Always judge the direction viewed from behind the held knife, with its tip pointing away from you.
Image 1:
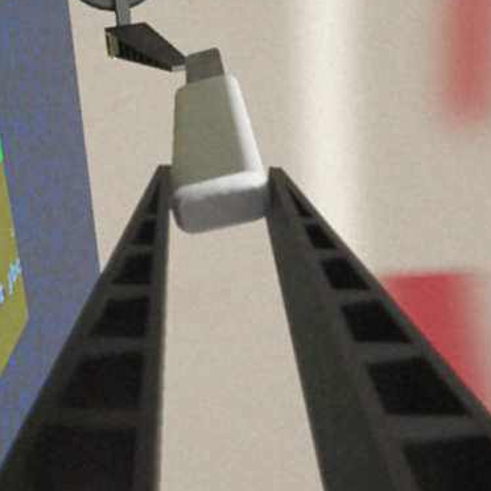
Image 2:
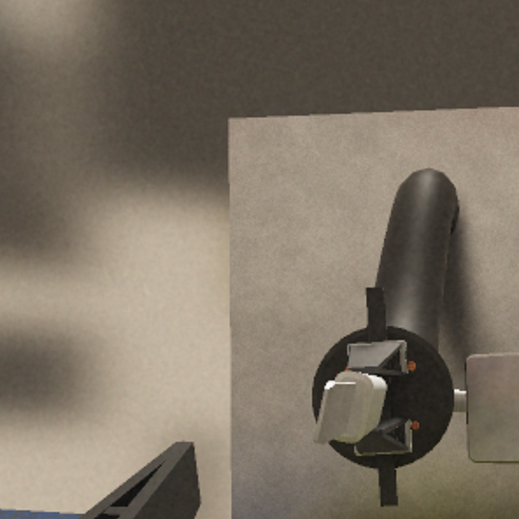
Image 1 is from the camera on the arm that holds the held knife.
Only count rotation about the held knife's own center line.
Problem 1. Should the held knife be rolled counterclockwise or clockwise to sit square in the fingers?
Clockwise
